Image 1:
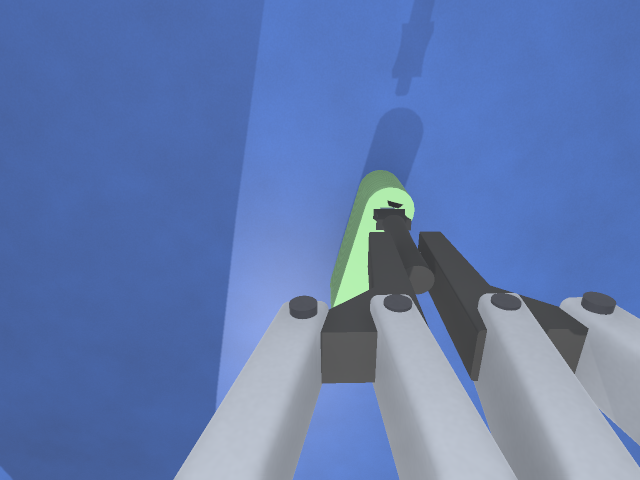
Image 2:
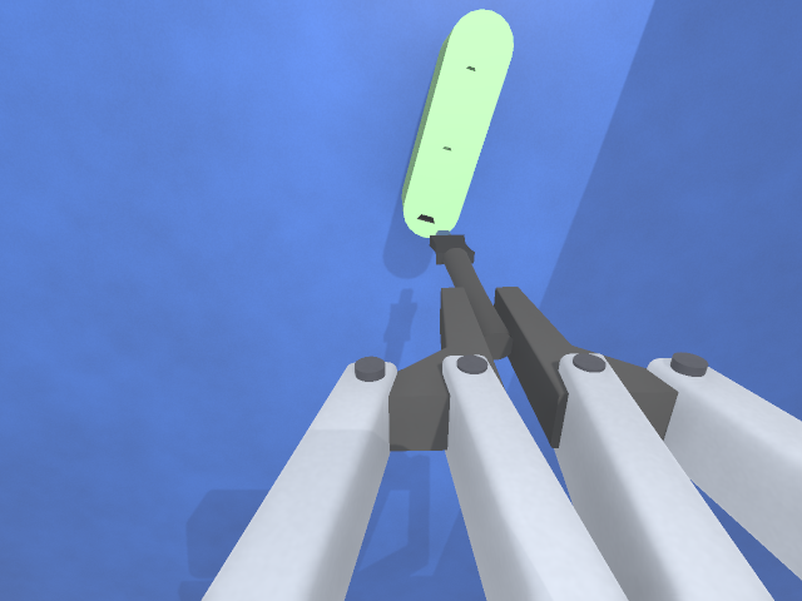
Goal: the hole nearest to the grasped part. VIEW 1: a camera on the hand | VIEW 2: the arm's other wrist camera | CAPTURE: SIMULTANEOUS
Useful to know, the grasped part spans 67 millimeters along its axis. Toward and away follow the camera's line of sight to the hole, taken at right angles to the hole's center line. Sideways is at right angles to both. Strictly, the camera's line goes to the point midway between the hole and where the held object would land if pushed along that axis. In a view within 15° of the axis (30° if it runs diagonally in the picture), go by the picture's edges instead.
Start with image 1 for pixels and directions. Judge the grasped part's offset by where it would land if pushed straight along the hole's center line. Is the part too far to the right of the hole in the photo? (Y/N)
N
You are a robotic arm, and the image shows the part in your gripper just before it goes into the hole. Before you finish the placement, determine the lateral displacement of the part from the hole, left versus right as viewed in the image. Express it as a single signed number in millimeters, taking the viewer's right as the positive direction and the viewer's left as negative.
-3 mm
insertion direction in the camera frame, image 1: [-0.02, -0.40, 0.92]
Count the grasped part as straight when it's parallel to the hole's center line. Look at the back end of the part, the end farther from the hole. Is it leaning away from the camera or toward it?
Toward it
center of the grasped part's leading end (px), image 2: [443, 232]
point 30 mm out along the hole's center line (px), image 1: [409, 232]
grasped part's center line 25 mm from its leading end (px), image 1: [394, 226]
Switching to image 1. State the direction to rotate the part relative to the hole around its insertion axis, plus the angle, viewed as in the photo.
clockwise, 16°
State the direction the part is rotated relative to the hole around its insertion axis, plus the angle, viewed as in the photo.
counterclockwise, 16°
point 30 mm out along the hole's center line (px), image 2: [433, 241]
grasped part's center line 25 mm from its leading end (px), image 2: [456, 261]
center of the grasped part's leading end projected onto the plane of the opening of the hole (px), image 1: [382, 200]
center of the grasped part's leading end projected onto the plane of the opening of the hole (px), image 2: [439, 224]
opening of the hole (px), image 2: [426, 218]
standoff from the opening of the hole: 11 mm
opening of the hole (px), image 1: [394, 204]
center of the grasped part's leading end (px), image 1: [386, 208]
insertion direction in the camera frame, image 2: [-0.02, -0.40, 0.91]
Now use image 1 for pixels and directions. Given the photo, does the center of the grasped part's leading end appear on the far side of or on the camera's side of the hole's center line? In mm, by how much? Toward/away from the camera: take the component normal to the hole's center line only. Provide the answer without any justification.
4 mm to the camera's side
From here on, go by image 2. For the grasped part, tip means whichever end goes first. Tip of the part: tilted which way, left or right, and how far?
3° to the left
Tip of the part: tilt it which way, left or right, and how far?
3° to the right
